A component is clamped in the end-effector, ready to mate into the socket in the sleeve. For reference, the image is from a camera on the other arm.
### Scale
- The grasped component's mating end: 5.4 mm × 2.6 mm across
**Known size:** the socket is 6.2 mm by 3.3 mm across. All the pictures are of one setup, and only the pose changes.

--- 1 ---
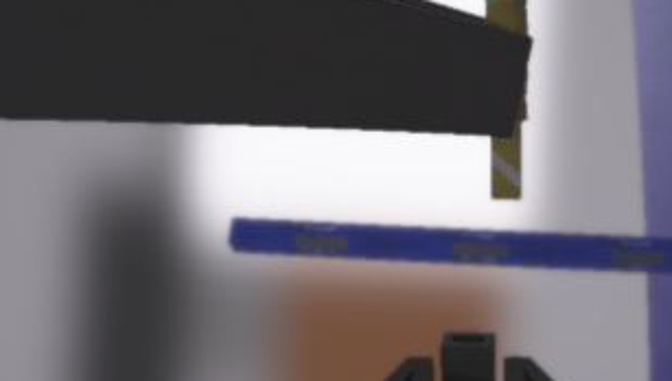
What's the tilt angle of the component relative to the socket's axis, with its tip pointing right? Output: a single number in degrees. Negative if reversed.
0
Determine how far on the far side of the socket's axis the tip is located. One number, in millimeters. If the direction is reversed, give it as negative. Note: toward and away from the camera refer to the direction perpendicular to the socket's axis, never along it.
-0.3
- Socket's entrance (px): (468, 338)
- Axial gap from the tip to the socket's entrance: 26.9 mm

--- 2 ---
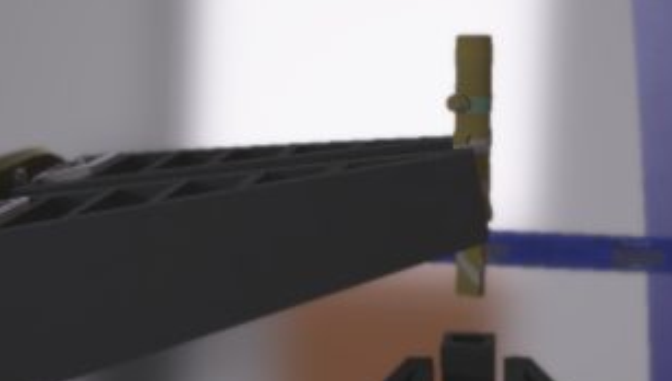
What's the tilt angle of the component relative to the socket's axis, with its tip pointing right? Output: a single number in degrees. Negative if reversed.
-1
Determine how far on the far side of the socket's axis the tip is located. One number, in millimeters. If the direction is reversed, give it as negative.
6.1
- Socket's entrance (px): (468, 338)
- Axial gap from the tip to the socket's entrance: 6.3 mm

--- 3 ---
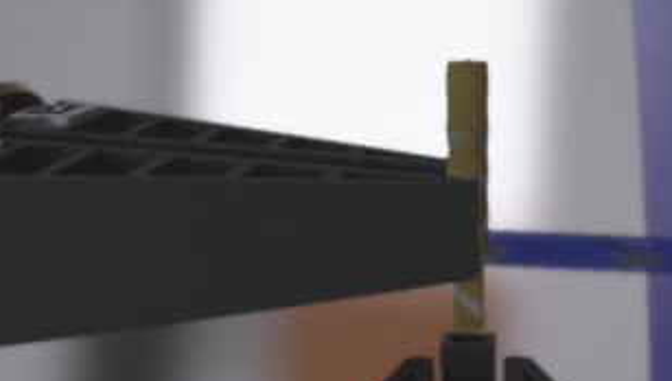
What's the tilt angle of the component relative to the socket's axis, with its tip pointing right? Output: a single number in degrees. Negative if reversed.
0
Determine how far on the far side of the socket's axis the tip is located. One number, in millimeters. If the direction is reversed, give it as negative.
0.0
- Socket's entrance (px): (468, 338)
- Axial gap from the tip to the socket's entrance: 2.2 mm

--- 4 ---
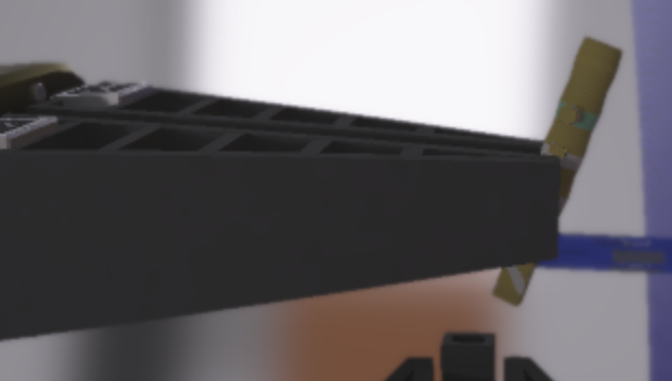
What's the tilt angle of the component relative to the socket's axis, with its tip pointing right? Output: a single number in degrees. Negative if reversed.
-19
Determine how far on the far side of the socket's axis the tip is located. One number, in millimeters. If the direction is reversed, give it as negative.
-1.5
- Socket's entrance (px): (468, 338)
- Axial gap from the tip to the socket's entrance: 8.4 mm

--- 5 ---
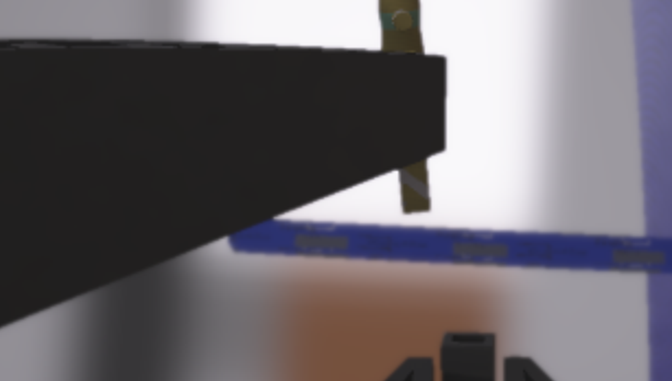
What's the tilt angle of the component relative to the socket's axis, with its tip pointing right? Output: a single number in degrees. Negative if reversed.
3
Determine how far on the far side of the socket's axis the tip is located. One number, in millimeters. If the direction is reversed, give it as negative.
6.2
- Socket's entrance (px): (468, 338)
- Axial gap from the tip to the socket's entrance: 23.0 mm

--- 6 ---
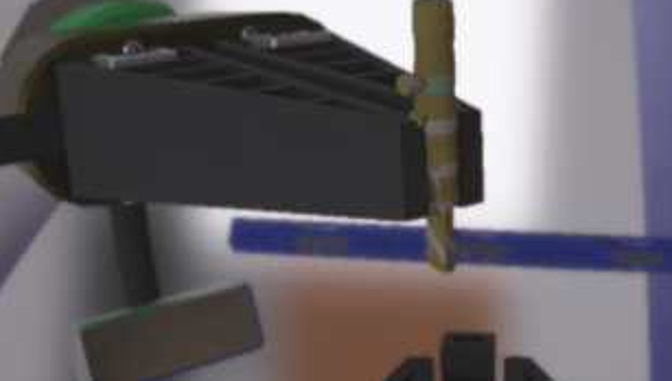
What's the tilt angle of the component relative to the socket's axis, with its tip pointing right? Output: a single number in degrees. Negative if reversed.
1
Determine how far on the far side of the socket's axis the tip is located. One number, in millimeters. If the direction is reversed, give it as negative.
0.3
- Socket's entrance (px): (468, 338)
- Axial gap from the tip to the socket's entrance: 14.1 mm
